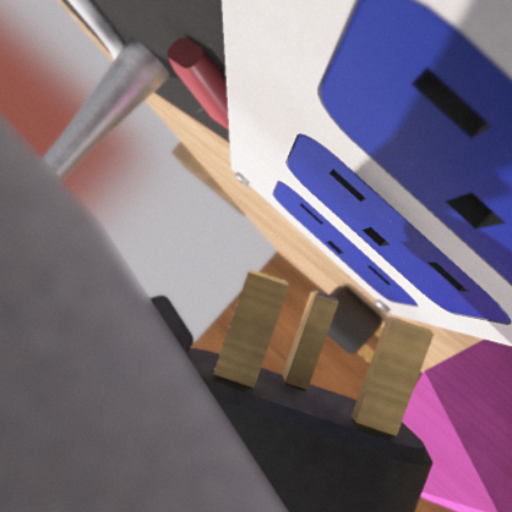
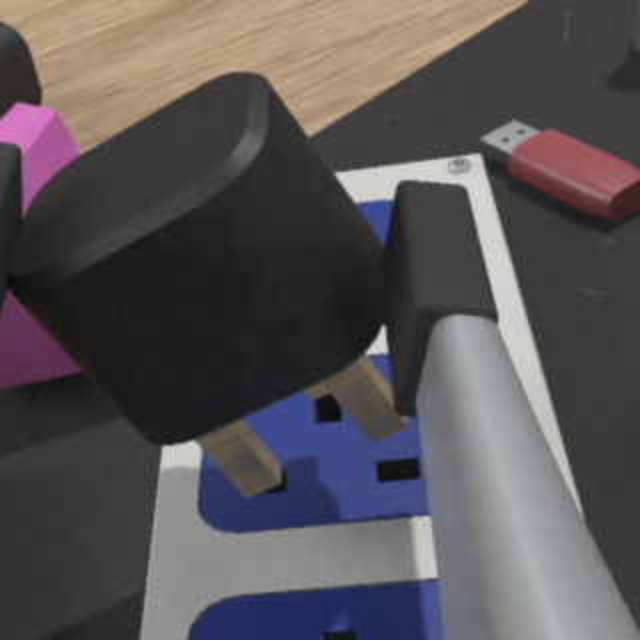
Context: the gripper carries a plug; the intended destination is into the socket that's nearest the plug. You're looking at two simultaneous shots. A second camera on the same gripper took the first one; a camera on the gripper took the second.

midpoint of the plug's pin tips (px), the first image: [331, 296]
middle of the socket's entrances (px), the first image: [384, 234]
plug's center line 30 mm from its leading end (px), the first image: [271, 466]
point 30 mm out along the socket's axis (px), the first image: [269, 359]
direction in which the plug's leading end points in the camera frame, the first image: [0.32, -0.94, -0.08]
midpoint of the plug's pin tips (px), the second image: [324, 412]
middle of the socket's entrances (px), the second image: [329, 435]
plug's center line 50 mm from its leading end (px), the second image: [139, 183]
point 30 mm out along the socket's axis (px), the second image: [303, 298]
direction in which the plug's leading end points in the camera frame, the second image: [0.56, 0.73, 0.40]
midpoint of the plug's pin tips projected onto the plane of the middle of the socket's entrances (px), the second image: [337, 479]
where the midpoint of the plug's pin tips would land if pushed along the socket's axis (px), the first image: [394, 227]
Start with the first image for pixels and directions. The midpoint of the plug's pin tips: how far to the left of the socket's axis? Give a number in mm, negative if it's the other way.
-0.4
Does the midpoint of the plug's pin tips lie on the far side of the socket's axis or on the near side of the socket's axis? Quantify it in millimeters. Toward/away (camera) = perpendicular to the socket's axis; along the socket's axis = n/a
near side, 10.4 mm
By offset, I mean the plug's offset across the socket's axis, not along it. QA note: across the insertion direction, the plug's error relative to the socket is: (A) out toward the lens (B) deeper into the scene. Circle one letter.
A
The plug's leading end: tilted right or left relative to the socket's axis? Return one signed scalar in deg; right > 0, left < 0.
-23
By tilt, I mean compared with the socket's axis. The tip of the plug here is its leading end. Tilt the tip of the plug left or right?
Right
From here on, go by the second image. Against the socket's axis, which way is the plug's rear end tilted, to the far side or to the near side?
far side
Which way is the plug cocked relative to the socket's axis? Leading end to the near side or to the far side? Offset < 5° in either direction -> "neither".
neither
